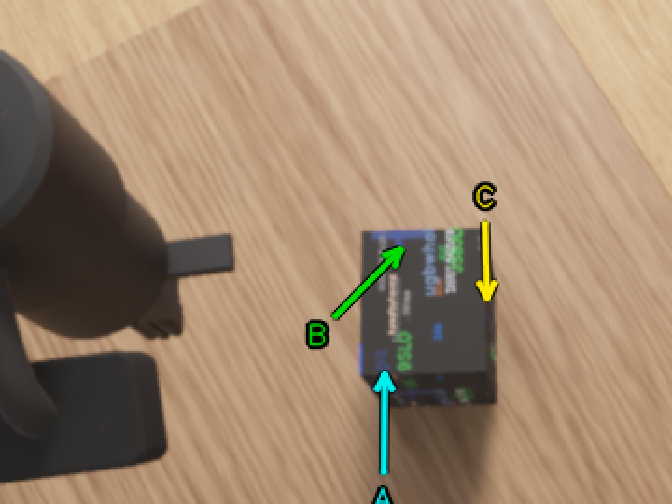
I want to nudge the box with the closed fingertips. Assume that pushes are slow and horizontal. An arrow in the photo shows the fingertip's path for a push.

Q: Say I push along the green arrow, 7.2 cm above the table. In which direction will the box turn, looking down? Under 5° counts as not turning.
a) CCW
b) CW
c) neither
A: b
